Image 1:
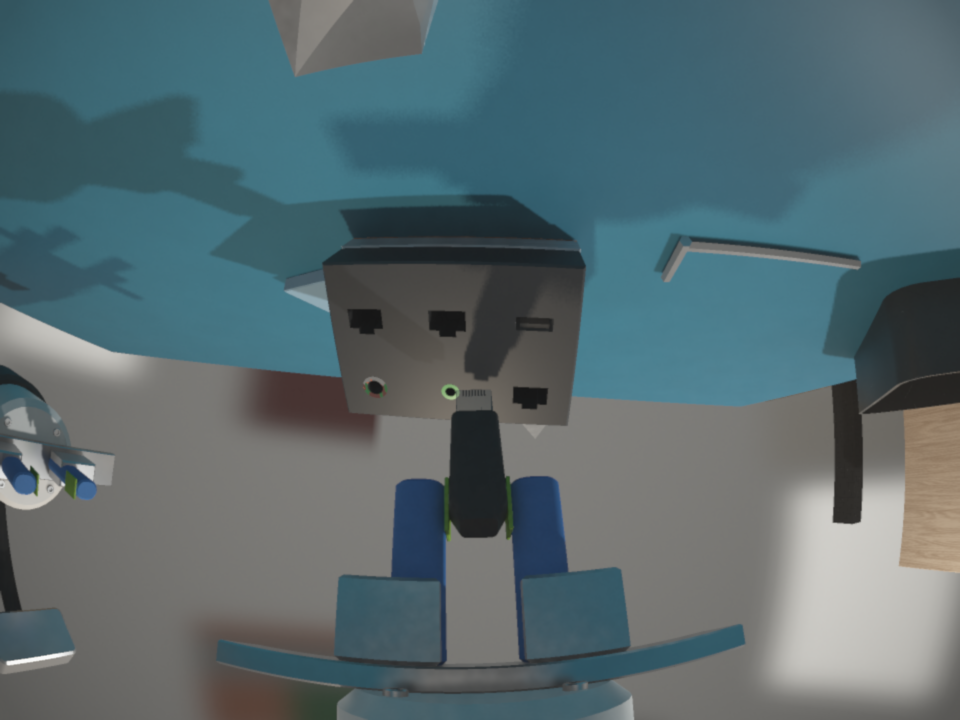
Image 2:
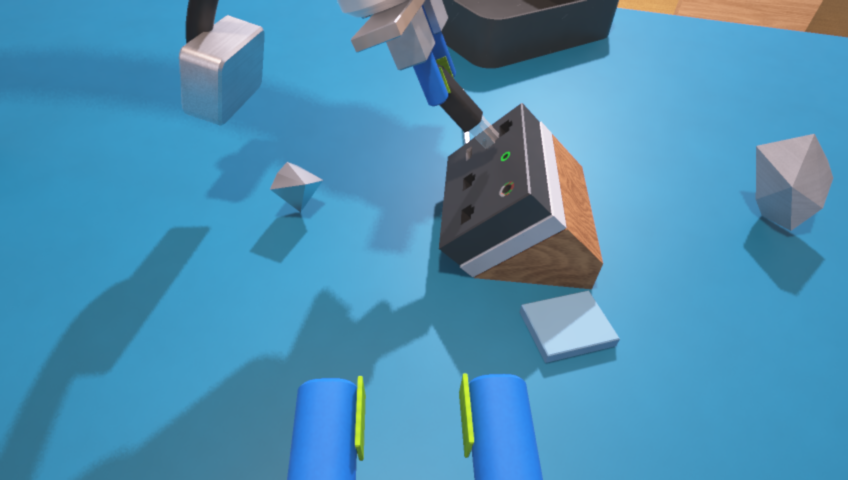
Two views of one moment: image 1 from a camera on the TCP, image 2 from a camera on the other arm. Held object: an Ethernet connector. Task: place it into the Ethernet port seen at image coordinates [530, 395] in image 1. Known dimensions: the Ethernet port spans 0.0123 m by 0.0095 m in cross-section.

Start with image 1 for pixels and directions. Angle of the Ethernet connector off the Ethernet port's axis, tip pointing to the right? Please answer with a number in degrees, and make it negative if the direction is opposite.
-8
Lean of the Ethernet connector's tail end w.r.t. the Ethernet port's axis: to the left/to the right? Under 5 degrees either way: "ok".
right
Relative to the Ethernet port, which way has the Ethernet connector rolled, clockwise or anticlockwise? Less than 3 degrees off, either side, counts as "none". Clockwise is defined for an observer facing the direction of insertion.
none
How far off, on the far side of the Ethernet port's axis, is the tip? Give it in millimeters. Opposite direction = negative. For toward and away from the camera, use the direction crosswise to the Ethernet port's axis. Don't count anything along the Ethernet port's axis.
-3
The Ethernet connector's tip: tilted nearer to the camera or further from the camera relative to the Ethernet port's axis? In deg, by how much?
further, 1 degree
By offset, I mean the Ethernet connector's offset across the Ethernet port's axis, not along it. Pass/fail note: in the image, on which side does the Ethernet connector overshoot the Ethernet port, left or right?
Left
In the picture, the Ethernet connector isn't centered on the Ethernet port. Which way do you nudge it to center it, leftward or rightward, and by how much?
Rightward, 19 mm
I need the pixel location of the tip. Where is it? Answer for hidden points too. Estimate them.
[473, 397]
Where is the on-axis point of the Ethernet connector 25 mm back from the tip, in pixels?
[475, 446]
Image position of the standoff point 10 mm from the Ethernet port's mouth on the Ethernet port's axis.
[530, 412]
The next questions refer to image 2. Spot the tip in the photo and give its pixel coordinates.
[491, 141]
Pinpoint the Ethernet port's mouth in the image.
[504, 128]
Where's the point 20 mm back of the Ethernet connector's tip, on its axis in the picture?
[468, 116]
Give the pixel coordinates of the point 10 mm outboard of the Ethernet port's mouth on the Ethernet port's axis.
[493, 117]
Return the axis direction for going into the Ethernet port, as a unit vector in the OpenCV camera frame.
[0.71, 0.55, 0.45]
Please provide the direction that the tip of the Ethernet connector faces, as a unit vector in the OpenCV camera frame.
[0.69, 0.64, 0.35]
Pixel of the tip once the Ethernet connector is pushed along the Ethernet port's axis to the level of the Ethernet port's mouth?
[500, 150]
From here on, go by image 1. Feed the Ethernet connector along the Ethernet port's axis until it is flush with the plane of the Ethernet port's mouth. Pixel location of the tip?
[476, 384]
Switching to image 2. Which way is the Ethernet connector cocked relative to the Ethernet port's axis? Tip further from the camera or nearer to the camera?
nearer
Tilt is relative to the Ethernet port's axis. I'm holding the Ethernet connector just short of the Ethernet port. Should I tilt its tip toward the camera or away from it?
Away from the camera.
